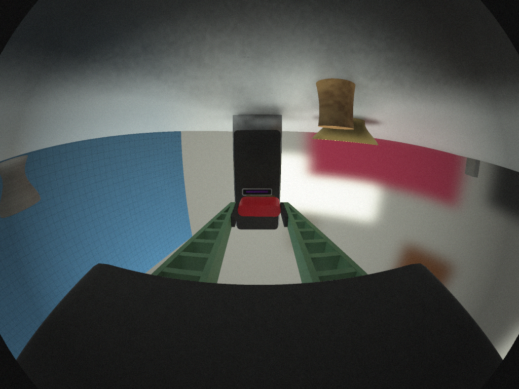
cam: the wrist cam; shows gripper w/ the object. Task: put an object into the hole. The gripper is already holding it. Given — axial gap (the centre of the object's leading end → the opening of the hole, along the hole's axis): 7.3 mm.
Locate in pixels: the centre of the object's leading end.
[260, 197]
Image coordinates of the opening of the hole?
[257, 192]
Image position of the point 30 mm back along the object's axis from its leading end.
[259, 210]
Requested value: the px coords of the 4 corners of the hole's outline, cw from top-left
[242, 189], [271, 189], [271, 194], [243, 194]
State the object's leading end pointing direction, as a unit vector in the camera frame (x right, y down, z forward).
[0.04, -0.30, 0.95]
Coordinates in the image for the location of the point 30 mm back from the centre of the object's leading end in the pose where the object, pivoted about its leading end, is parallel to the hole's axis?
[260, 210]
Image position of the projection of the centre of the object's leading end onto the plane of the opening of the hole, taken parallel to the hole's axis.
[260, 194]
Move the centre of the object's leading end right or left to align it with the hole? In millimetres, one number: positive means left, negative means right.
3.1
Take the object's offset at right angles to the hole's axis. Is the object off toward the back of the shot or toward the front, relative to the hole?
Toward the back
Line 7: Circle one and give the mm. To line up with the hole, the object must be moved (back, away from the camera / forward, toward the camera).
Forward, toward the camera, 2.8 mm
